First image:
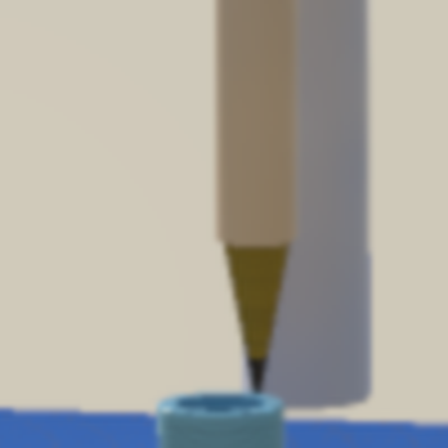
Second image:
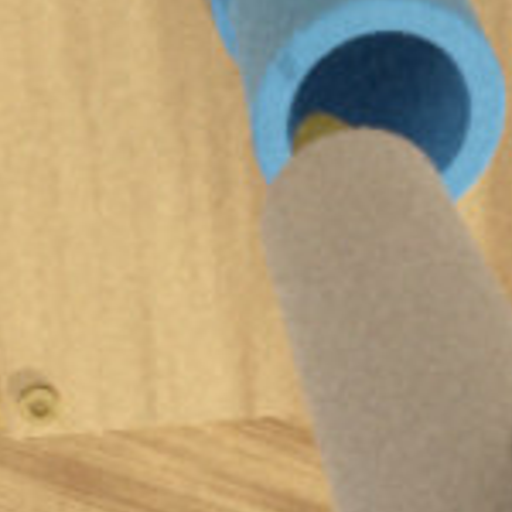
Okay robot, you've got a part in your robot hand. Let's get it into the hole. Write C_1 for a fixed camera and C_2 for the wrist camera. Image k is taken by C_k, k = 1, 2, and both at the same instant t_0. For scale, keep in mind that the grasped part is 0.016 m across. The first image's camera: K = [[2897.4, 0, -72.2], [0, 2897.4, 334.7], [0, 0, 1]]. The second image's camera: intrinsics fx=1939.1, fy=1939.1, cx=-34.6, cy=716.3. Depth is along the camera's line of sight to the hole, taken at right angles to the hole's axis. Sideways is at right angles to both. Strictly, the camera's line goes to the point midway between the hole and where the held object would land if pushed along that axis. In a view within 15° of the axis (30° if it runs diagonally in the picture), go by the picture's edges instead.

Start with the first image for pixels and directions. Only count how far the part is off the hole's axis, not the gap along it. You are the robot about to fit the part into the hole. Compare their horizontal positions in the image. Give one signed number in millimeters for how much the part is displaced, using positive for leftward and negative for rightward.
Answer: -7 mm

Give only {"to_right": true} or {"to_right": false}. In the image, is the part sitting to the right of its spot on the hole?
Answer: {"to_right": true}

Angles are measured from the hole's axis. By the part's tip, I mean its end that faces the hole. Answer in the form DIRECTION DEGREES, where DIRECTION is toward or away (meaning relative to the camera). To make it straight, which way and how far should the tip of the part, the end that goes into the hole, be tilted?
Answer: toward 6.1
